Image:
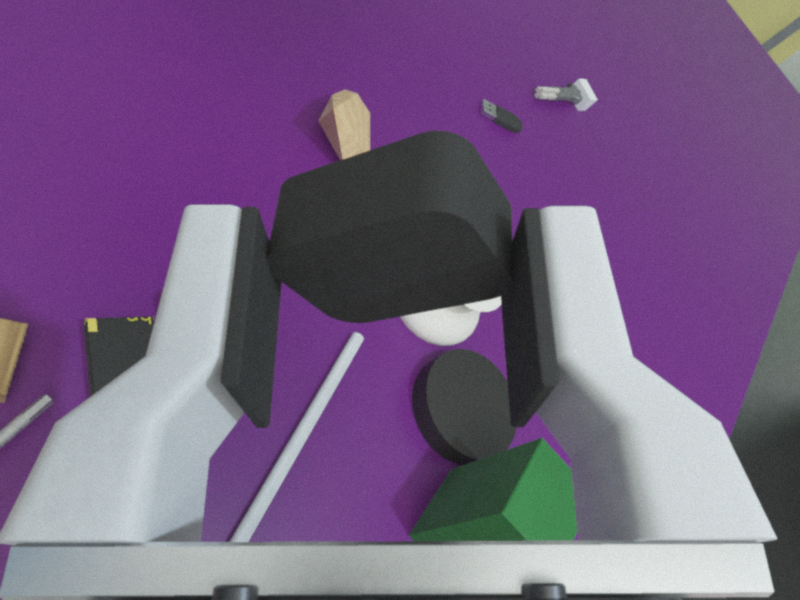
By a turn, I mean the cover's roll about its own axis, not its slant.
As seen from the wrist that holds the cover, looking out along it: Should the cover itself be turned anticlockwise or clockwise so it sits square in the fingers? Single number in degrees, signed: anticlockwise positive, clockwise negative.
-30
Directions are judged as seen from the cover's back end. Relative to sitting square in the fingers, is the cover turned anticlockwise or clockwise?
anticlockwise
